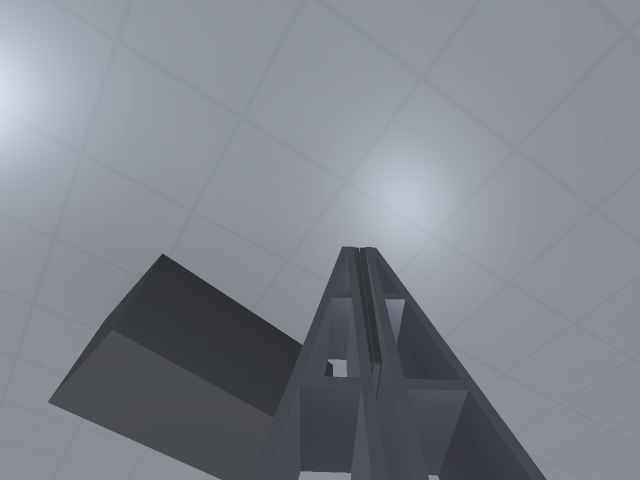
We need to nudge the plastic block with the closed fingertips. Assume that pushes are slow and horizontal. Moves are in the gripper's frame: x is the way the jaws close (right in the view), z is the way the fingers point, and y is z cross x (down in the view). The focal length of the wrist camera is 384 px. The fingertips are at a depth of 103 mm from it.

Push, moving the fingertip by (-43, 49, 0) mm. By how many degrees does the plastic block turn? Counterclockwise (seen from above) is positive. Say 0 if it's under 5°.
0
